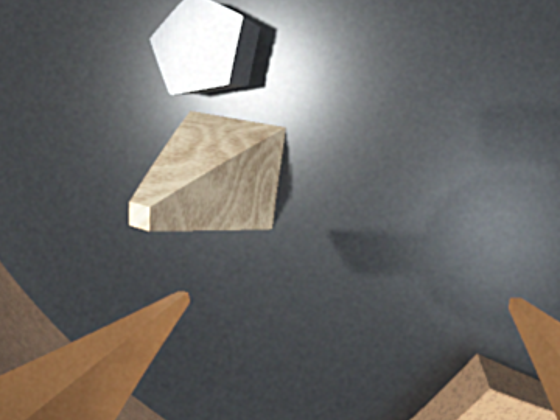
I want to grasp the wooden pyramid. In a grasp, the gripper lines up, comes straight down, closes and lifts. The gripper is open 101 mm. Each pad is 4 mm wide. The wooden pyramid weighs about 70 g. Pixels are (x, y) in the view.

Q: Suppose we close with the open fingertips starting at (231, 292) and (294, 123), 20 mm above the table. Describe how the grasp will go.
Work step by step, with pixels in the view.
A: Way in: clear.
The fingers overlap it by 5 mm from their tips.
They meet a corner or a slope.
That's too steep for friction to hold.
Answer: It slips out as the fingers close.
